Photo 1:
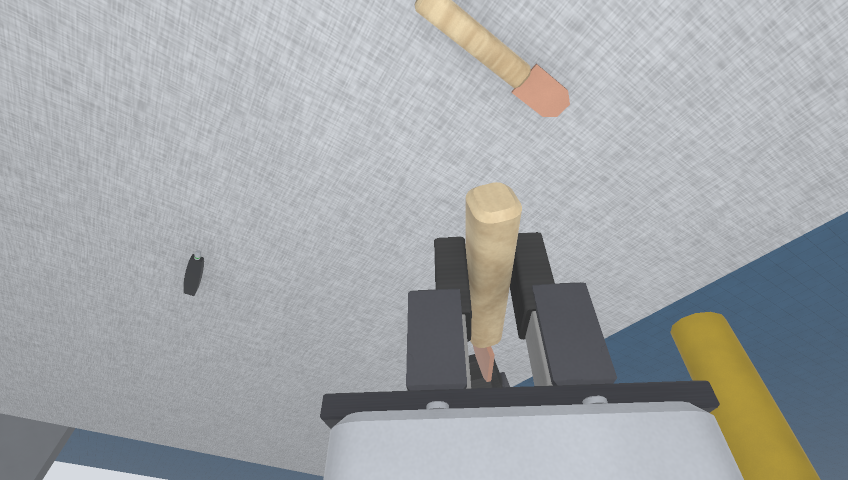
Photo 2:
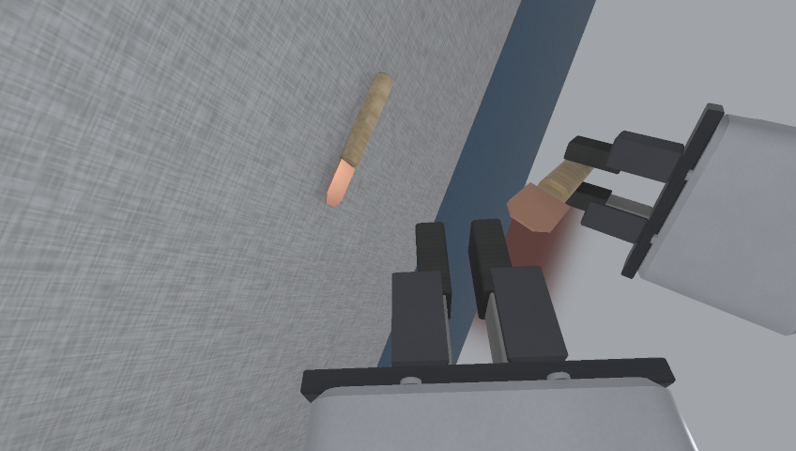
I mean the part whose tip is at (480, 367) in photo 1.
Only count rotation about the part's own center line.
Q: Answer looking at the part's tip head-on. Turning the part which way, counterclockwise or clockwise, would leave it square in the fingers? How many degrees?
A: 14° counterclockwise
